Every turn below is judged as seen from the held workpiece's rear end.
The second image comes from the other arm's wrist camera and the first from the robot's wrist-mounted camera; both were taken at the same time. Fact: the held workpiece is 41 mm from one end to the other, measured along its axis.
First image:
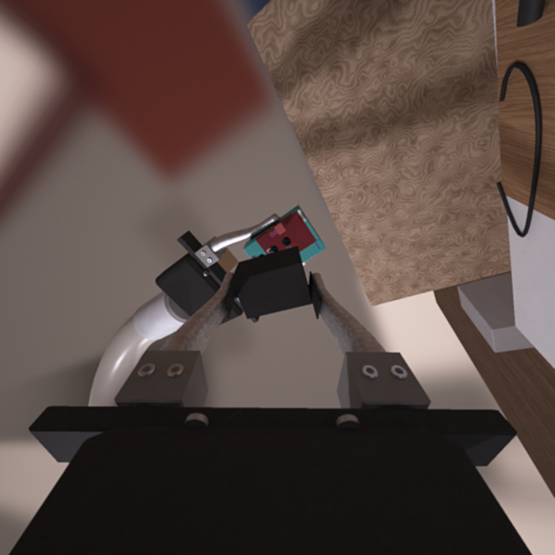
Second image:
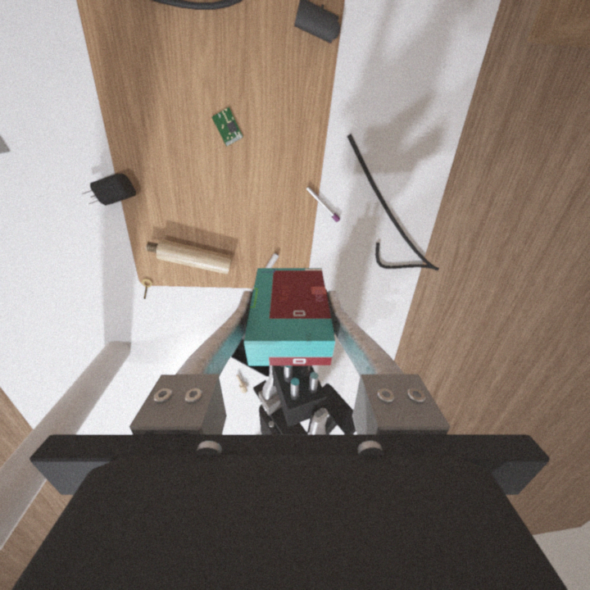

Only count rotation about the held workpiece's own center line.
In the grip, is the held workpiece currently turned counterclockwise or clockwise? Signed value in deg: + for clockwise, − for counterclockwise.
-17
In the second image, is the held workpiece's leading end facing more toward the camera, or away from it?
Toward
